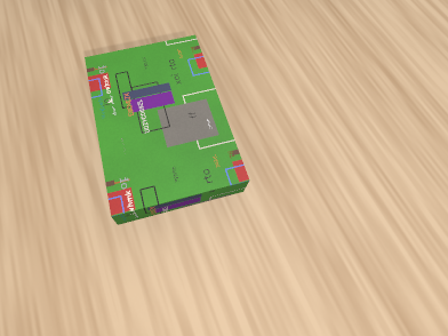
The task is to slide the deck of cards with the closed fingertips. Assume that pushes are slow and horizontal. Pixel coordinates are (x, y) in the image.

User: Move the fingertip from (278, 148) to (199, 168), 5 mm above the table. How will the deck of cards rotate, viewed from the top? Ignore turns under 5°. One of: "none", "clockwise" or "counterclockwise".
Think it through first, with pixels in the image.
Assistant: In the image, it goes mostly left.
The center of mass is at (160, 121).
The push's line passes below the center of mass.
Pushing left, below the center of mass, turns it clockwise.
Answer: clockwise
